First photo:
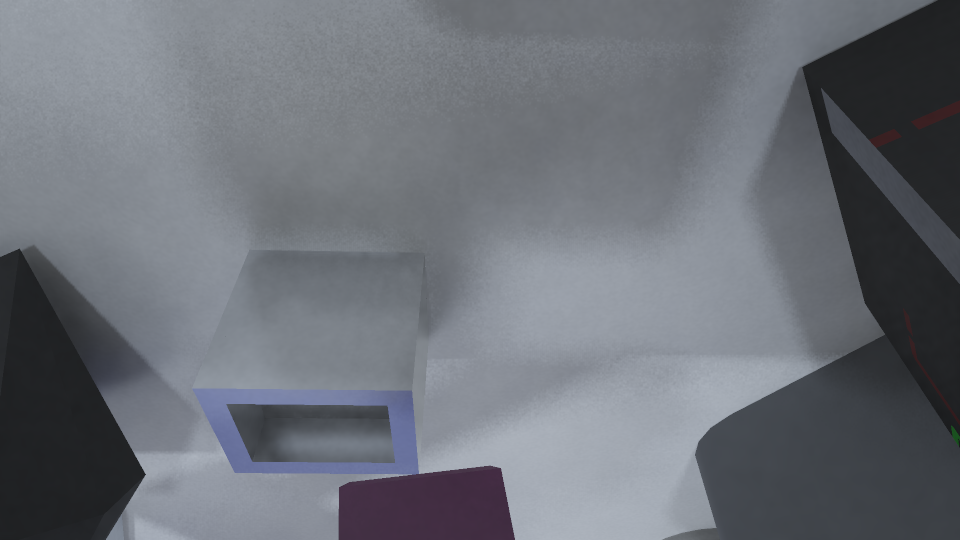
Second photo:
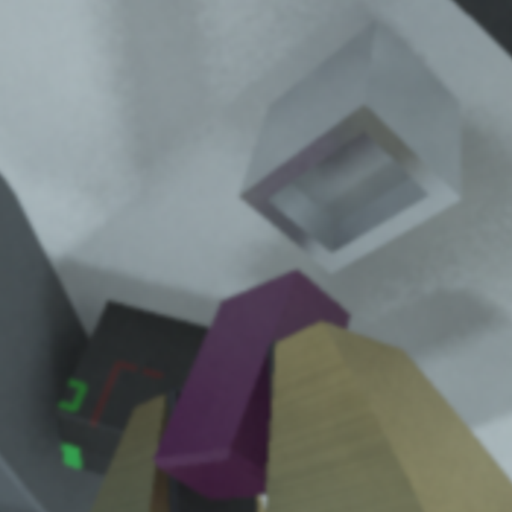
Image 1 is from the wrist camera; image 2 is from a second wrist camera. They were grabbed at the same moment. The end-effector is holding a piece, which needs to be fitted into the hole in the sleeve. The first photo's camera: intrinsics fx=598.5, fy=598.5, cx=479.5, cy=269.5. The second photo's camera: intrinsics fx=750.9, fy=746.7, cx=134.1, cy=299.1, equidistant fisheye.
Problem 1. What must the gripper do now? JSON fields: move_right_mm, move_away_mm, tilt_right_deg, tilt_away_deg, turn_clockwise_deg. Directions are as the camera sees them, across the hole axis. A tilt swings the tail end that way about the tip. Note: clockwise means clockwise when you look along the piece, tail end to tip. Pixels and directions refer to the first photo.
{"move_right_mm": -13.1, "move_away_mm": 6.2, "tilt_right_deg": -8, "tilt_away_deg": 2, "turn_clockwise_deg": -1}
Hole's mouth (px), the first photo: (316, 435)
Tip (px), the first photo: (421, 494)
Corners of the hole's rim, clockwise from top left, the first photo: (226, 403), (387, 405), (395, 462), (252, 461)
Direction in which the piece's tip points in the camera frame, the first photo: [-0.16, -0.68, 0.72]
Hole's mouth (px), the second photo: (346, 197)
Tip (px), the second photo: (286, 302)
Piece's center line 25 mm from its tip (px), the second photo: (228, 455)
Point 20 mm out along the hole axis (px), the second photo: (326, 303)
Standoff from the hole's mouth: 9.6 mm
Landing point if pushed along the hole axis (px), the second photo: (297, 255)
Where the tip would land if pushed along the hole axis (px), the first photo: (426, 419)
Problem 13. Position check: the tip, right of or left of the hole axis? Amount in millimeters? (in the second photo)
Left, 5.2 mm
